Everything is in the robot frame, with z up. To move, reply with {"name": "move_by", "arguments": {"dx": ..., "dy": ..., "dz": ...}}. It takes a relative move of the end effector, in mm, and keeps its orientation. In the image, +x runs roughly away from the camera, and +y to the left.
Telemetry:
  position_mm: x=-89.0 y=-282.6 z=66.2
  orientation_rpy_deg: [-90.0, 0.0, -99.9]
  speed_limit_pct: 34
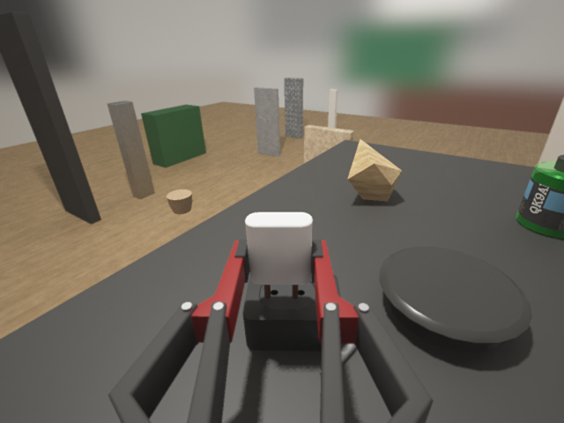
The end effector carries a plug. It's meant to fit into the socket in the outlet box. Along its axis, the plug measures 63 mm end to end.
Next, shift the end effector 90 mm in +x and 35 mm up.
{"name": "move_by", "arguments": {"dx": 90.0, "dy": 0.0, "dz": 35.0}}

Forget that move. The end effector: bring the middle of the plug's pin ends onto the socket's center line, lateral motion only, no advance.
{"name": "move_by", "arguments": {"dx": 6.2, "dy": -5.2, "dz": 0.0}}
